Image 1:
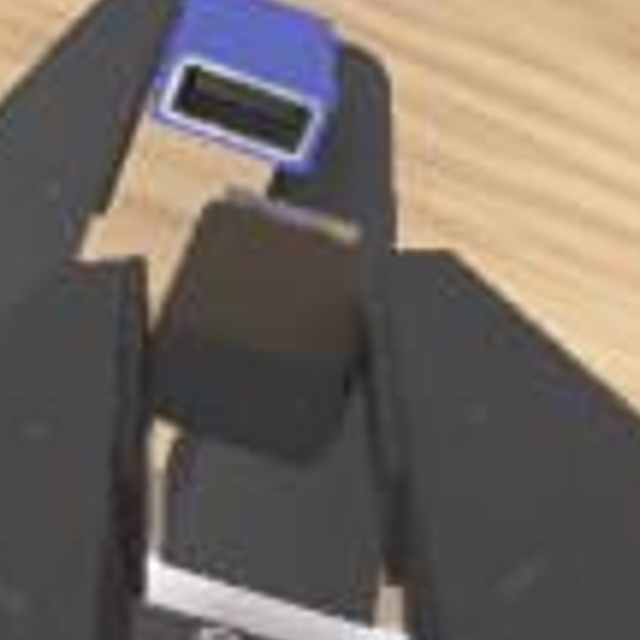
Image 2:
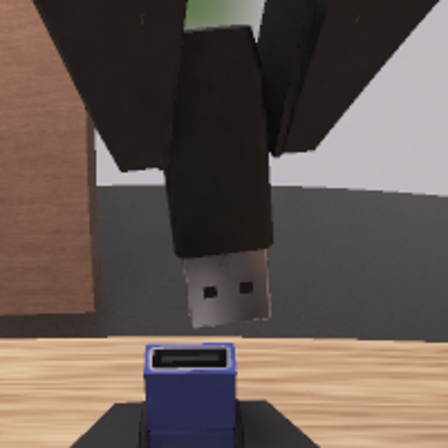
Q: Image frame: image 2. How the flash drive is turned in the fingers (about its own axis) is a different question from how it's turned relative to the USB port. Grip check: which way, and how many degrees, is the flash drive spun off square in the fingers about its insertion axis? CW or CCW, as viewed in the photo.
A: CW 19.3°
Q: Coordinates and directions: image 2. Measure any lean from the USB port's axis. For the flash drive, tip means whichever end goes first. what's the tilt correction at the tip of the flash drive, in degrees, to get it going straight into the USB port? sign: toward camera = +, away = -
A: -8.5°
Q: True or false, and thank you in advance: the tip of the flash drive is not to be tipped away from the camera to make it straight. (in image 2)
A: False
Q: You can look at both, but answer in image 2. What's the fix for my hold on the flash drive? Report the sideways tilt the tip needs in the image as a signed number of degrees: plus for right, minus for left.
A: -6.7°
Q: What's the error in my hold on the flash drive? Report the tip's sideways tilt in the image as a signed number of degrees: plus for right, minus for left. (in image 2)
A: 6.7°
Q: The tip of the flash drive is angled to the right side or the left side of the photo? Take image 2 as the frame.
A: It is angled to the right side.
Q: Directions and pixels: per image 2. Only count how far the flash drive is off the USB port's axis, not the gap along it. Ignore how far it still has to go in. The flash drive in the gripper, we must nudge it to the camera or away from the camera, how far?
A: Away from the camera, 4.3 mm.
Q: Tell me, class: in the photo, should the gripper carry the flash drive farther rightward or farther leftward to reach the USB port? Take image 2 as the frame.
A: It should carry it farther leftward.
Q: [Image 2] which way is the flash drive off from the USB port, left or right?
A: right
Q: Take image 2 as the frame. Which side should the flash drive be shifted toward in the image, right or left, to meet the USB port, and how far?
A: Left, 6.3 mm
